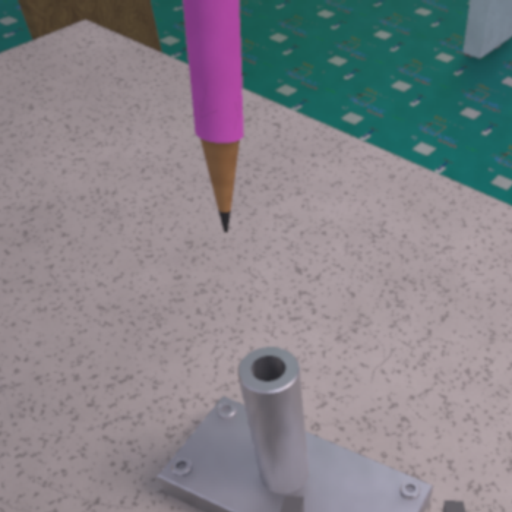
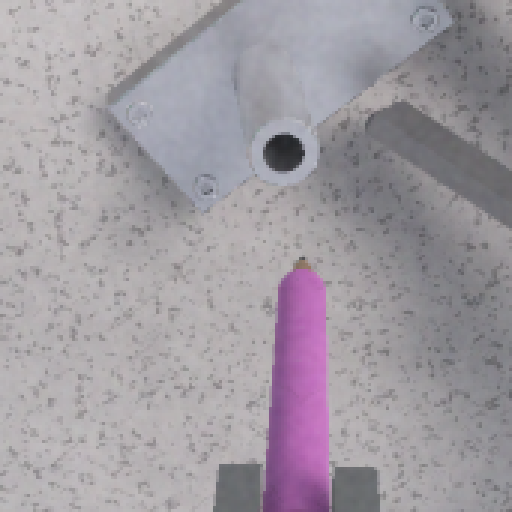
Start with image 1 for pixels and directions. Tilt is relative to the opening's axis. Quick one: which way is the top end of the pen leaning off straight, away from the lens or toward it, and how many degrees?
Away from the lens, 8°
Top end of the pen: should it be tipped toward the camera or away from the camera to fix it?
toward
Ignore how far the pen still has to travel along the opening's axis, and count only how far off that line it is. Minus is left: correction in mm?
3.9 mm
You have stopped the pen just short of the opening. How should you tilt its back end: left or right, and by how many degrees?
Left, 6°
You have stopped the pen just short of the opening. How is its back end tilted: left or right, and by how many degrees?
Right, 6°
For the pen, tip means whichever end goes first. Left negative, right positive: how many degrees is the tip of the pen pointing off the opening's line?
-6°
